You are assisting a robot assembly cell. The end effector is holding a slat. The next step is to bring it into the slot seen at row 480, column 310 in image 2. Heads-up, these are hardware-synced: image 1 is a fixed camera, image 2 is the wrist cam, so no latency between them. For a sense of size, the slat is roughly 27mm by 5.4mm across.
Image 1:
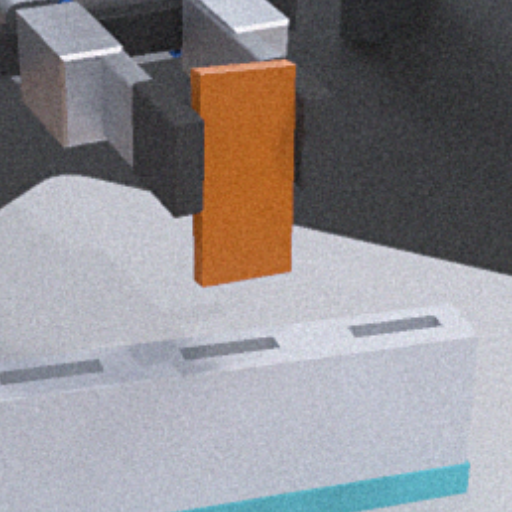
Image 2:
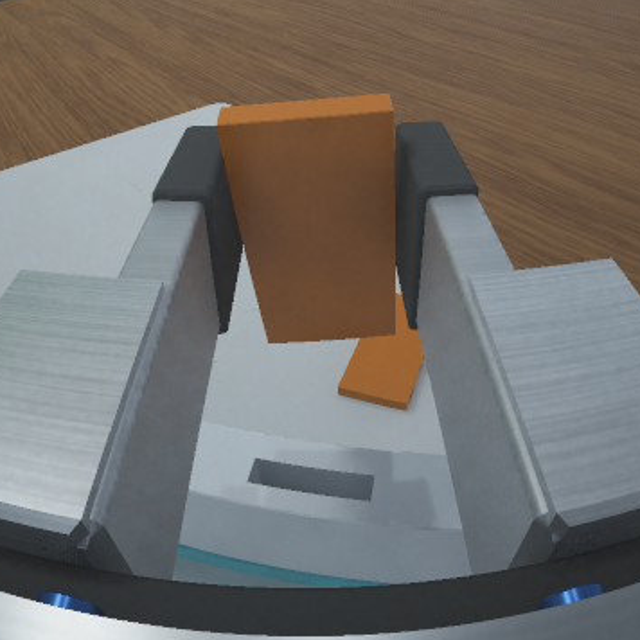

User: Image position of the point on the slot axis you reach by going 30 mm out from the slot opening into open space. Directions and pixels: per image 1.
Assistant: [229, 256]
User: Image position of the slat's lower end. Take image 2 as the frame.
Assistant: [331, 330]
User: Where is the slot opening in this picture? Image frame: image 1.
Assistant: [229, 348]
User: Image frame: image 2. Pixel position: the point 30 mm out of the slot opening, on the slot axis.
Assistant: [303, 415]
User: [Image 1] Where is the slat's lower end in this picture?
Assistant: [243, 276]
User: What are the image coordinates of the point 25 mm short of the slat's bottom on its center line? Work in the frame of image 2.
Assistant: [321, 253]
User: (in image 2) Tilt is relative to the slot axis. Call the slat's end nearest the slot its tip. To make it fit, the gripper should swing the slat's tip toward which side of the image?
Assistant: Left
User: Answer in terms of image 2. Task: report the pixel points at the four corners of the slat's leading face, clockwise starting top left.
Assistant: [269, 324], [392, 315], [395, 335], [268, 344]
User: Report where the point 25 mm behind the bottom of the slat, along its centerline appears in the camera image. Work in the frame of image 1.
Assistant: [243, 187]
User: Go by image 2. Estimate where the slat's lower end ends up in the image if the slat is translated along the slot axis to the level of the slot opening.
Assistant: [334, 414]
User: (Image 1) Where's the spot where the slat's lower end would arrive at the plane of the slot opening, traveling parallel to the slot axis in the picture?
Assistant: [242, 383]
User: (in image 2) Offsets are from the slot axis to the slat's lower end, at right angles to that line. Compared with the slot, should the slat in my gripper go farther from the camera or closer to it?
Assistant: It should go closer to the camera.
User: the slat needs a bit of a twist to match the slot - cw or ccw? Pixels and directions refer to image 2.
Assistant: cw
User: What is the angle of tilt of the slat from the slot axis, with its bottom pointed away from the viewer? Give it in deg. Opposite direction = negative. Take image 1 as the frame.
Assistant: -6
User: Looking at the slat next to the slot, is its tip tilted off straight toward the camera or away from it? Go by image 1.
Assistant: Its tip is tilted off toward the camera.
